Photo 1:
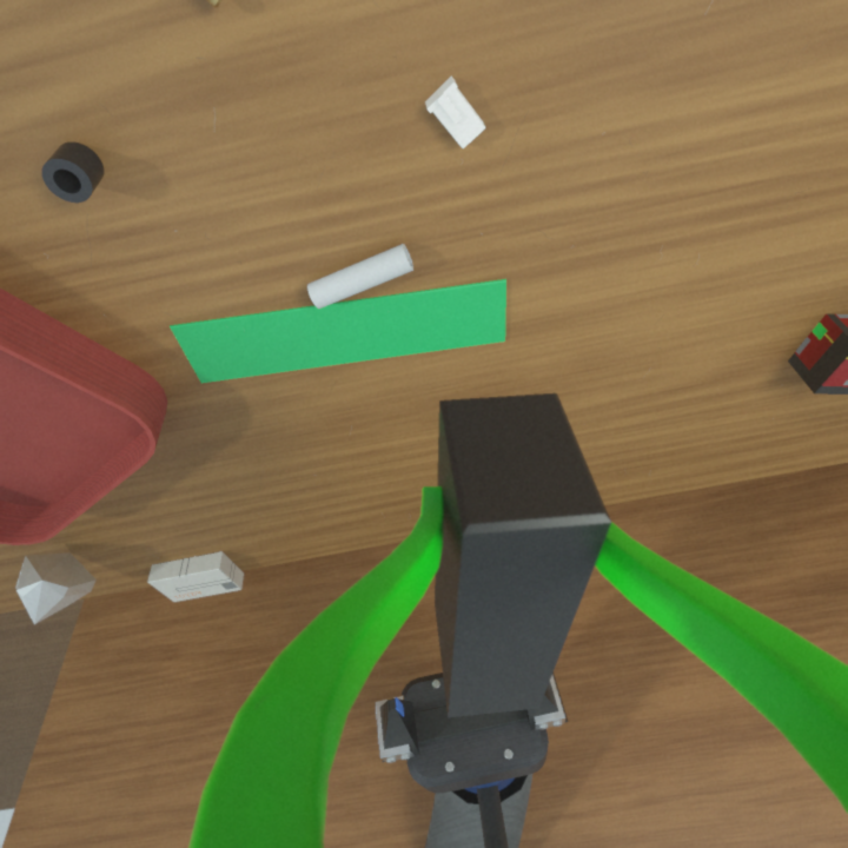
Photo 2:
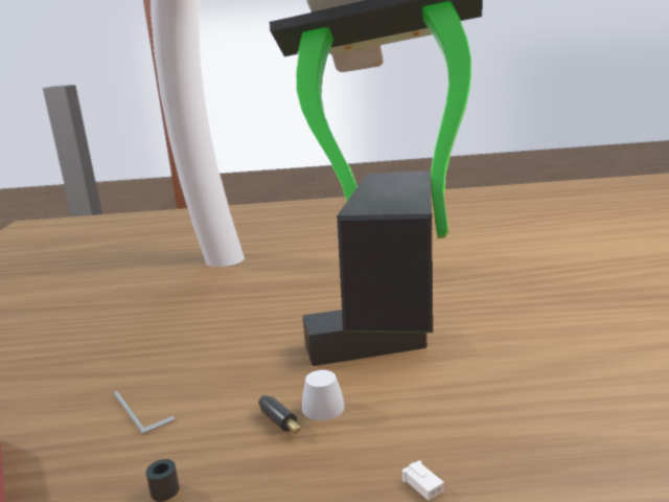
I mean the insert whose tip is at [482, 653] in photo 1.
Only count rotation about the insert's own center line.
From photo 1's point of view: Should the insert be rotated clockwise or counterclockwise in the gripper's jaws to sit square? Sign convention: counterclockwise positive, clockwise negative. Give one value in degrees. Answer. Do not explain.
-7
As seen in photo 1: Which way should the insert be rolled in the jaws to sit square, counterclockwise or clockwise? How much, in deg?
Clockwise, 7°
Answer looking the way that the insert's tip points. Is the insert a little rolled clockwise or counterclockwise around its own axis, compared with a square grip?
Counterclockwise
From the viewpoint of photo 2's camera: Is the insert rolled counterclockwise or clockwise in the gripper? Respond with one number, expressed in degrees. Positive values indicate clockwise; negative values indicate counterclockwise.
+7
